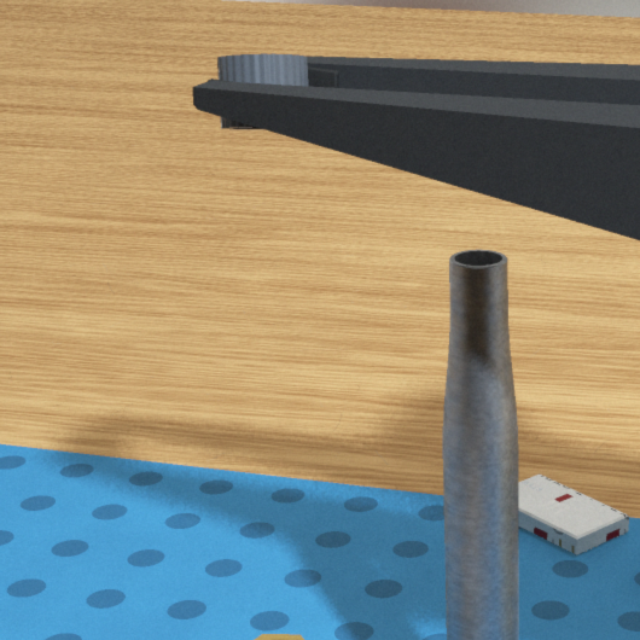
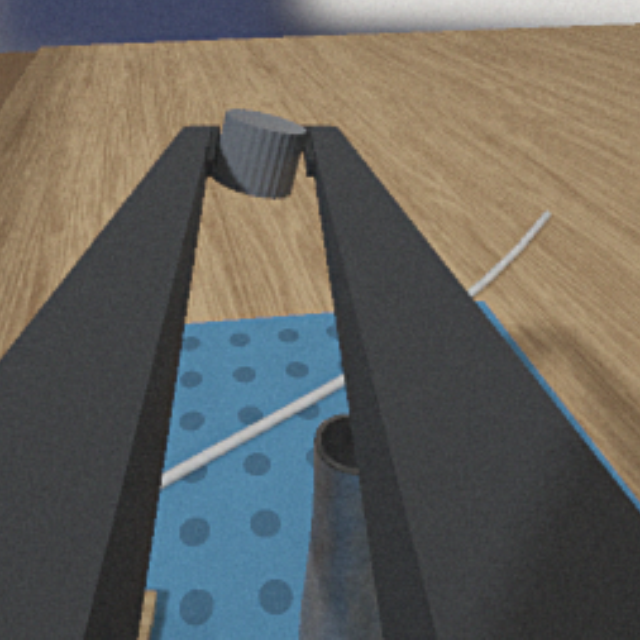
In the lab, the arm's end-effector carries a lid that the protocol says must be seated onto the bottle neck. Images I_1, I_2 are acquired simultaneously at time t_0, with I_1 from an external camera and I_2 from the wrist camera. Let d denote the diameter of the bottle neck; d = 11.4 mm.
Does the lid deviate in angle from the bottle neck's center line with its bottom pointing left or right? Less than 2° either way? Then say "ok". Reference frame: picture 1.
ok
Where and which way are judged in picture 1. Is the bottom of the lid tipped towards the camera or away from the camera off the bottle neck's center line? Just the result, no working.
Towards
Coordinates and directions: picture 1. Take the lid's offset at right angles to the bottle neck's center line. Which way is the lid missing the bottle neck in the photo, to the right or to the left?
It's missing it to the left.
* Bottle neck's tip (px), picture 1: (478, 258)
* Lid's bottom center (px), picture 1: (265, 128)
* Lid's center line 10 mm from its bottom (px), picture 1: (263, 73)
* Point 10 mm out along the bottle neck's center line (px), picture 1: (478, 208)
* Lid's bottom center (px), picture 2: (251, 183)
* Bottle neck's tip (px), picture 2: (352, 441)
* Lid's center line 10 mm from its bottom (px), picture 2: (263, 134)
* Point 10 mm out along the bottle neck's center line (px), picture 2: (353, 383)
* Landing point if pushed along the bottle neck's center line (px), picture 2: (251, 299)
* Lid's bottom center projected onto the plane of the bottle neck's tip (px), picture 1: (274, 259)
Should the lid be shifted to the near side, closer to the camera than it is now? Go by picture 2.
Yes
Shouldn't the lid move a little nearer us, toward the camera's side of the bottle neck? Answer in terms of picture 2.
Yes
